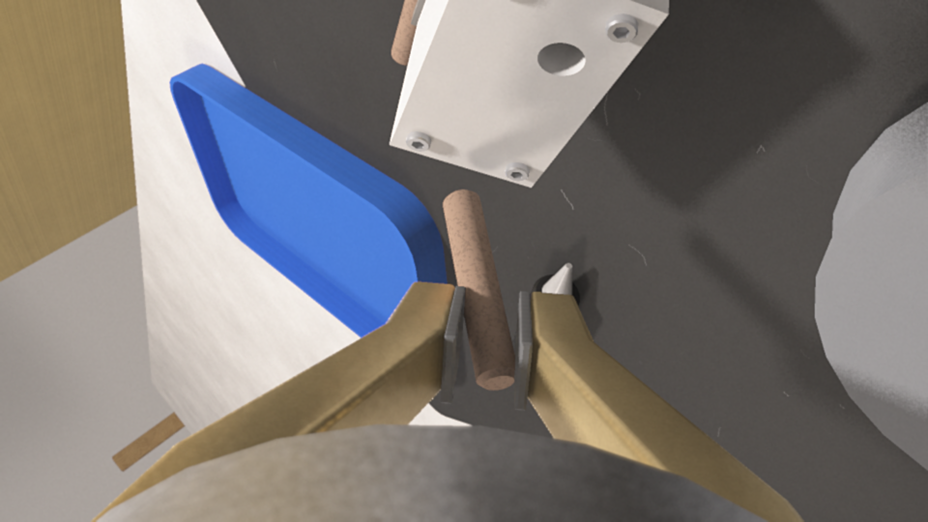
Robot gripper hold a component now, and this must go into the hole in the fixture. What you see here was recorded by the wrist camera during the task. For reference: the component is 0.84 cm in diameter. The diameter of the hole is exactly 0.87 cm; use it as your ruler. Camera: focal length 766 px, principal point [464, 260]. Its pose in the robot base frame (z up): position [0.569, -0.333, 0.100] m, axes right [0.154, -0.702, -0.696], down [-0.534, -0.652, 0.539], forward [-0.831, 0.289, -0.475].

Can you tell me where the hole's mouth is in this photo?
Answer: [561, 59]
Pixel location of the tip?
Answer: [460, 198]
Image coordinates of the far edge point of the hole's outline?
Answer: [557, 75]
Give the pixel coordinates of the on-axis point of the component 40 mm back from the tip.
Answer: [493, 355]
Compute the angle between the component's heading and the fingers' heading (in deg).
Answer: 40.3°
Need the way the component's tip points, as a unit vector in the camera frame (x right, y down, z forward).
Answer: [-0.16, -0.81, 0.56]
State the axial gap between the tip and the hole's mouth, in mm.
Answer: 7 mm
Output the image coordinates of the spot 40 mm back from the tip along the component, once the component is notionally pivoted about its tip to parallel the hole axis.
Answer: [431, 366]
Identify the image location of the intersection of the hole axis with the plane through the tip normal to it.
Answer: [557, 92]
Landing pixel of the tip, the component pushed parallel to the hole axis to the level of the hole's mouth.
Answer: [465, 170]
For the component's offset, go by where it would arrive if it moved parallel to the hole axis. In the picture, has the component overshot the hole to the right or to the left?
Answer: It has overshot to the left.
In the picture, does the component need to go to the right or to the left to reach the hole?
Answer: It needs to go to the right.
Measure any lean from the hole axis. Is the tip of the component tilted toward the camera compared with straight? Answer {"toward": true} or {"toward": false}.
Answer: {"toward": false}
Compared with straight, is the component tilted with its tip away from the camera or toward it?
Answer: It's tilted with its tip away from the camera.
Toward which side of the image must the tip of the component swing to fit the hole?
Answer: Right
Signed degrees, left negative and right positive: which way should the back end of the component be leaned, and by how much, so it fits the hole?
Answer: -17.3°
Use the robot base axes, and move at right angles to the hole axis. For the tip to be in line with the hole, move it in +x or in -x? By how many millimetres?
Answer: +x, 42 mm
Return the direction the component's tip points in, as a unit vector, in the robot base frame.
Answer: [-0.05, 0.80, -0.59]
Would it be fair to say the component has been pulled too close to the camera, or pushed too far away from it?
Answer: pushed
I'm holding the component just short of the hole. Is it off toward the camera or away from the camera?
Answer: It's off away from the camera.
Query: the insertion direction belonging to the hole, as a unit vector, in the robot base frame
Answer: [0.13, 0.60, -0.79]
